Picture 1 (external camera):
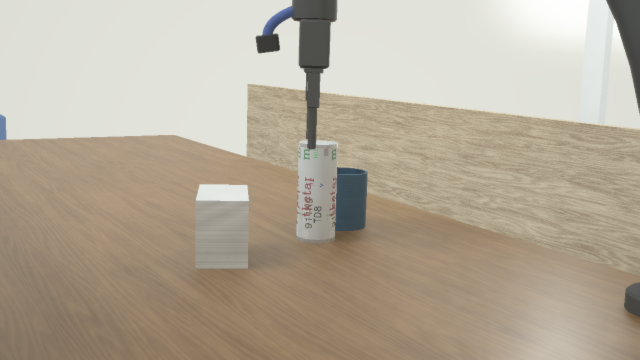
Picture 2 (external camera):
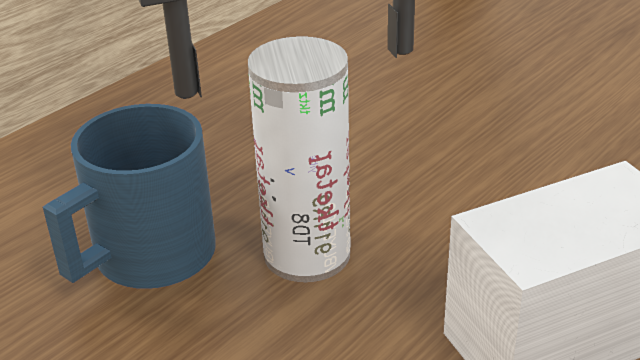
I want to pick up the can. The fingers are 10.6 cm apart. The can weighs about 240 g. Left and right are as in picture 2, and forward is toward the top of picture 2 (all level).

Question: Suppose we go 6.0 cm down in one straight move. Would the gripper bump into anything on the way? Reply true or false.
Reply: false
